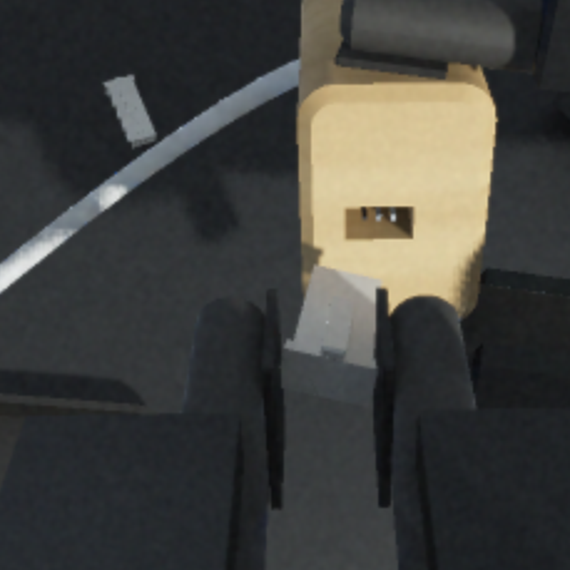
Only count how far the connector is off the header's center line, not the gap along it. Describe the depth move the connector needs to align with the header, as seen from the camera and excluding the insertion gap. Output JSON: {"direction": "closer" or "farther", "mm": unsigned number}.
{"direction": "closer", "mm": 2}

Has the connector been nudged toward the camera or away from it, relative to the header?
Away from it

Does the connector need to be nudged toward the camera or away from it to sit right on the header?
Toward it

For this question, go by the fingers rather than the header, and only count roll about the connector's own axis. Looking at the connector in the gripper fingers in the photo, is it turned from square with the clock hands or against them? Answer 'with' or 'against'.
with

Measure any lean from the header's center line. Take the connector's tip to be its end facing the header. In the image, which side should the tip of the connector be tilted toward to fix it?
Left

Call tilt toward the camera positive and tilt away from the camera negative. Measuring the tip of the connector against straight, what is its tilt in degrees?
-9°

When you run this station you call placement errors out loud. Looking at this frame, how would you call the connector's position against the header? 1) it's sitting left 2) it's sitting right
1

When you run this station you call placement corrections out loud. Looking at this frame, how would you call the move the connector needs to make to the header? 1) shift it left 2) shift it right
2

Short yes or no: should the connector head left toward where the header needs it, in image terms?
No

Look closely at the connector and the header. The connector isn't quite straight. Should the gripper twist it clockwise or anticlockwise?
anticlockwise

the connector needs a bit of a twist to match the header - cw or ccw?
ccw

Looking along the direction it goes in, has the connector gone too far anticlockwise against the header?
No
